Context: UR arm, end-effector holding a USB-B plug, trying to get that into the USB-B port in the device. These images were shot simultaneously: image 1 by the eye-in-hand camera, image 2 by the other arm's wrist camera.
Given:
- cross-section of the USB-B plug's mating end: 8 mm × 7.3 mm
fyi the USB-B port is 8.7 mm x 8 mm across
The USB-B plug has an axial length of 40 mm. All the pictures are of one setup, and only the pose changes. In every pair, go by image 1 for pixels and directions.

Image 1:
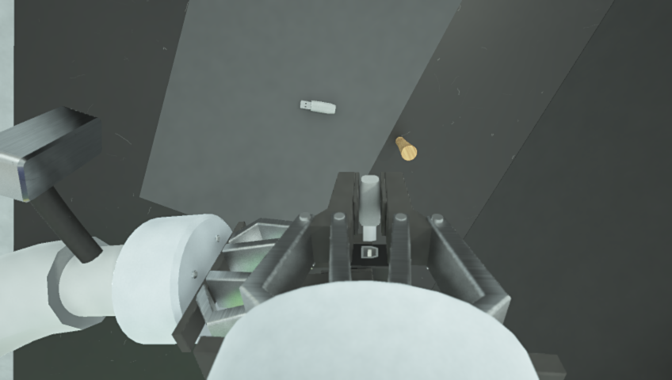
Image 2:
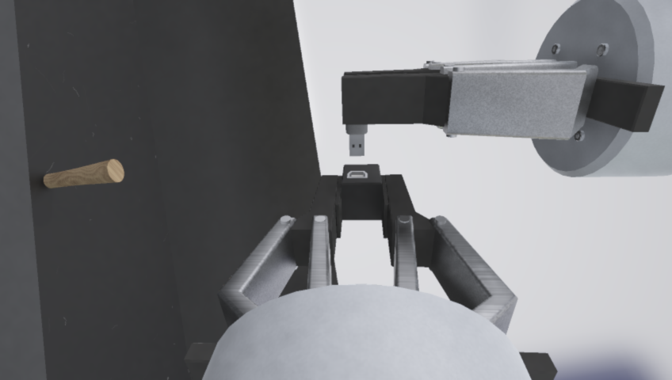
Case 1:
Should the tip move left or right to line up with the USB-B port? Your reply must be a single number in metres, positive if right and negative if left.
0.0000

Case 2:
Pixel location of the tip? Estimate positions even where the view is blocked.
(369, 237)

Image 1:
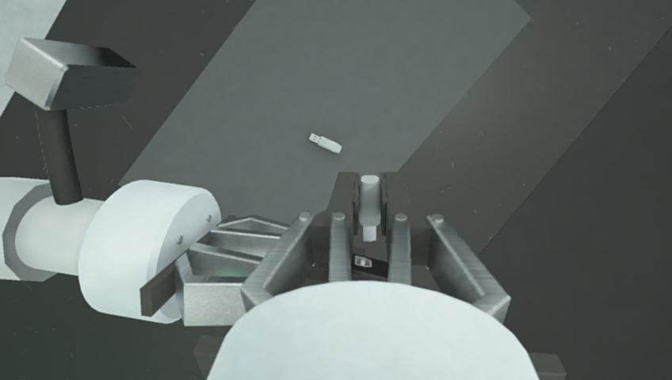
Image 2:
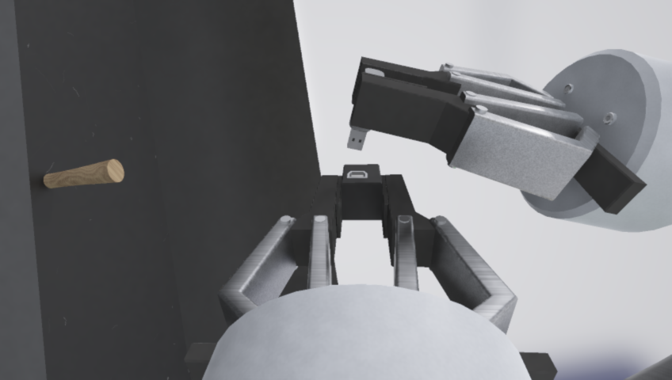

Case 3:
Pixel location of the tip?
(369, 237)

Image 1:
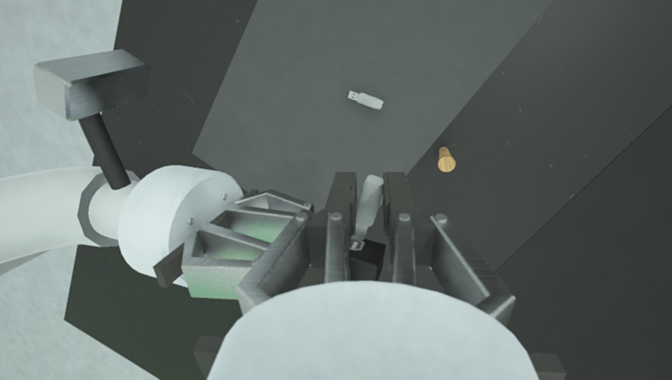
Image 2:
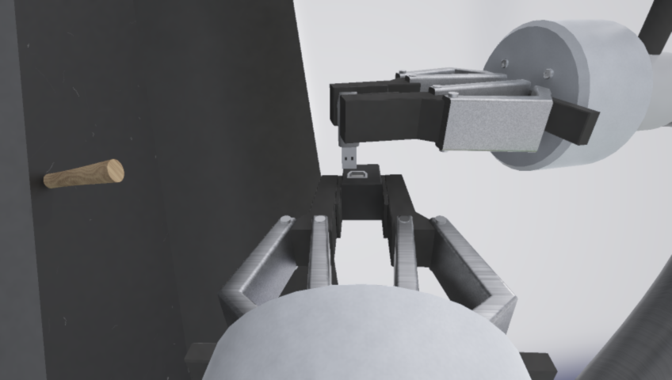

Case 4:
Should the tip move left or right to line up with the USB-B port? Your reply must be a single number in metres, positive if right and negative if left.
-0.0019

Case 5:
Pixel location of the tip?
(358, 235)

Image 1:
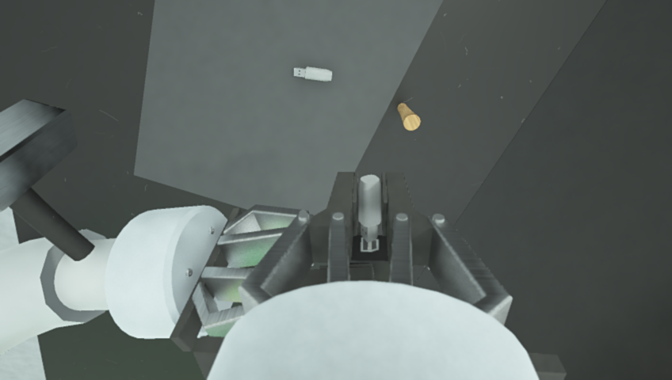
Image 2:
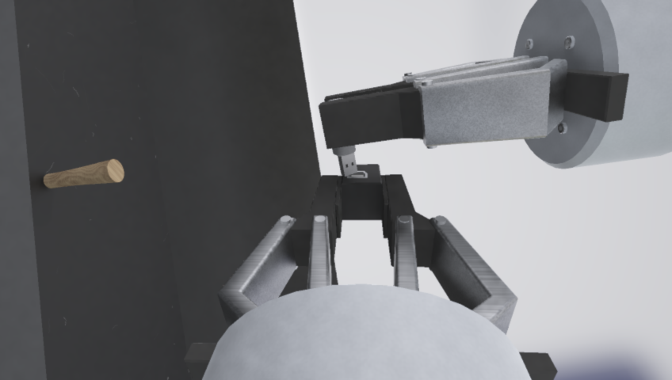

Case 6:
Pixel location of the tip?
(369, 237)
